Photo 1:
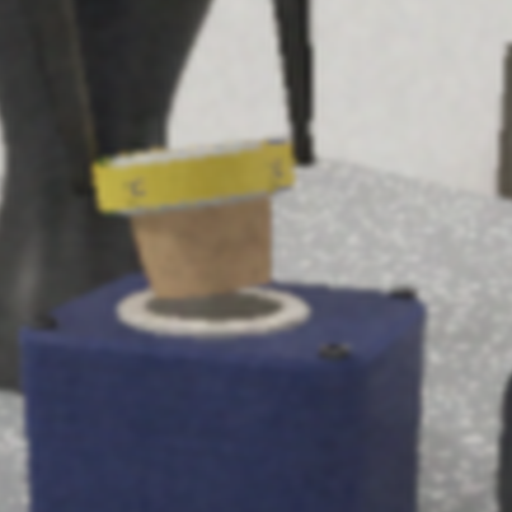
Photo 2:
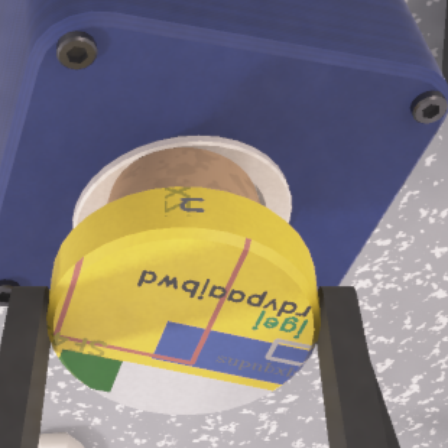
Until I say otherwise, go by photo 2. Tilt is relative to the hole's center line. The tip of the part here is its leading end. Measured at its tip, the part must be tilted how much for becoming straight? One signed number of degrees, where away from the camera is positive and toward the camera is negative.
-7°
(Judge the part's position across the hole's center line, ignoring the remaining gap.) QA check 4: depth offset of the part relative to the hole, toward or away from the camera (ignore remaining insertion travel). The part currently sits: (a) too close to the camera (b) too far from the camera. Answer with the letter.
a
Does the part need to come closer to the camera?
No.
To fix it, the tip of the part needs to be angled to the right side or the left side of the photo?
It needs to be angled to the left side.
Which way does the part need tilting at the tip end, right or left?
Left
